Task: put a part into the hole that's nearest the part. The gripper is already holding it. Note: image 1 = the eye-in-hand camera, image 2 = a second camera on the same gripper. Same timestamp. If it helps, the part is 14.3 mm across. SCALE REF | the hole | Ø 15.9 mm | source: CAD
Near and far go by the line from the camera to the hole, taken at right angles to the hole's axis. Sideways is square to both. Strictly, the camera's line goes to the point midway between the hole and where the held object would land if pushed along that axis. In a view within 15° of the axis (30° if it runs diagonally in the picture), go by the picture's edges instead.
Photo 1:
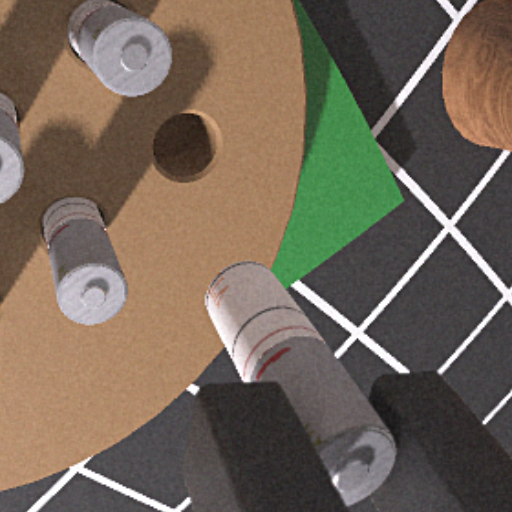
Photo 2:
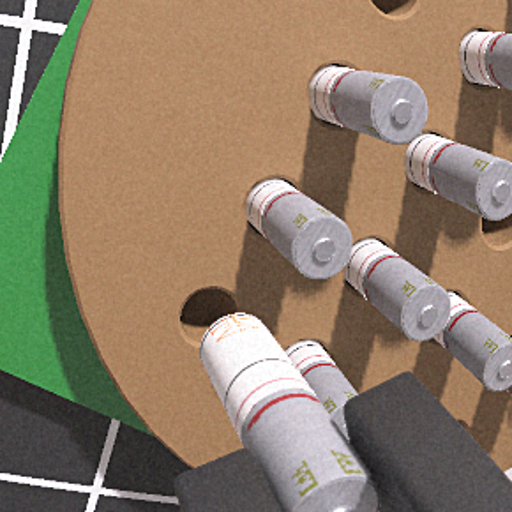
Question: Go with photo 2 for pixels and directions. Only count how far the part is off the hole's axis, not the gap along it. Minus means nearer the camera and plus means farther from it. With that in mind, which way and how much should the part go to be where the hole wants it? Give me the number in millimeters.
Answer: +15 mm
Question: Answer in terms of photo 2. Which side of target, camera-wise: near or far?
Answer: Near.
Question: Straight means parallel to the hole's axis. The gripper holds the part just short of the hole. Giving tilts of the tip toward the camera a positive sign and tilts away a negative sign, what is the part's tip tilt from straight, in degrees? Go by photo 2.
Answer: +3°
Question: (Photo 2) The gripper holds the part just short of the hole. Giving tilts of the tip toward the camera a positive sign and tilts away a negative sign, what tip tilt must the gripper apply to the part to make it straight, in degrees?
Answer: -3°
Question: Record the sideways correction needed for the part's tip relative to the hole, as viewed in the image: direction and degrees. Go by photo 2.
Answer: Right, 2°
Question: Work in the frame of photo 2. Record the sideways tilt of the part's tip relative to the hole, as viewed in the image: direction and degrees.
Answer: Left, 2°
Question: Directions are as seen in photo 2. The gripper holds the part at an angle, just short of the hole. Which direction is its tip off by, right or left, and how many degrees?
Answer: Left, 2 degrees
